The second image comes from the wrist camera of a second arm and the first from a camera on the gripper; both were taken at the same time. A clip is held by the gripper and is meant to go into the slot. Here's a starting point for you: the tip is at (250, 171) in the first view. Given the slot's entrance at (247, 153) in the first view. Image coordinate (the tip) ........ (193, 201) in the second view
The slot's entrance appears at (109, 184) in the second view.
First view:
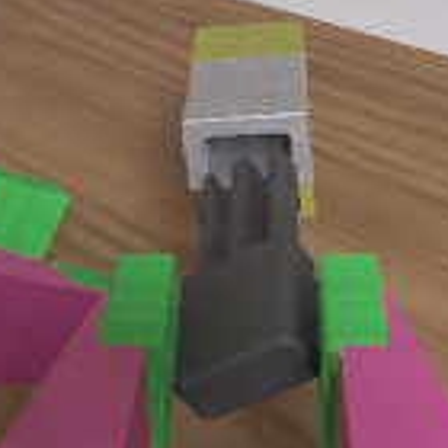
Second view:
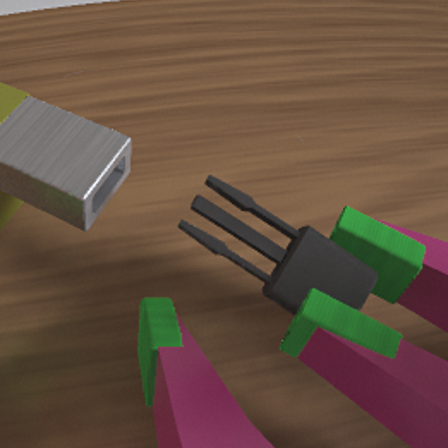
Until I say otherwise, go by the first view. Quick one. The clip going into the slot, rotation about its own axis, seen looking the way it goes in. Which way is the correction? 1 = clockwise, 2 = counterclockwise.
1
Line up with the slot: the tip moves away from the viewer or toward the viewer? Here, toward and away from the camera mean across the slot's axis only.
away
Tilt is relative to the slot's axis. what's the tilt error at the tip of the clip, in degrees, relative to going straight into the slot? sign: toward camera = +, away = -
+11°
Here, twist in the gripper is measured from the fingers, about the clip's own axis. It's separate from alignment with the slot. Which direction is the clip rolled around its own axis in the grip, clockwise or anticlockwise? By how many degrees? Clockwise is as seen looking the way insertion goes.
31 degrees anticlockwise
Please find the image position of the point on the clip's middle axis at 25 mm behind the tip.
(248, 264)
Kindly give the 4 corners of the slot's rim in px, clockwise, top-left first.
(200, 137), (291, 131), (293, 169), (205, 175)
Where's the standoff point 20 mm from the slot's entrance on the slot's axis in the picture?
(245, 198)
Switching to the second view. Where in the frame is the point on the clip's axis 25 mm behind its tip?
(275, 253)
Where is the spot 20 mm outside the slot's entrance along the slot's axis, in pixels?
(174, 215)
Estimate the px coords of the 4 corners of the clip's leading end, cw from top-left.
(209, 173), (207, 178), (177, 227), (178, 224)
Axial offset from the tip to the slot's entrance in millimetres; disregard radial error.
24 mm
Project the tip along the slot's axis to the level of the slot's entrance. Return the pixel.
(112, 163)
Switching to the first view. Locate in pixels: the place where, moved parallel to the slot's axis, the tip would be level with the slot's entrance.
(252, 119)
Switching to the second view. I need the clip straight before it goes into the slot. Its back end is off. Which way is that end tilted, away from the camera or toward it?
Away from the camera.
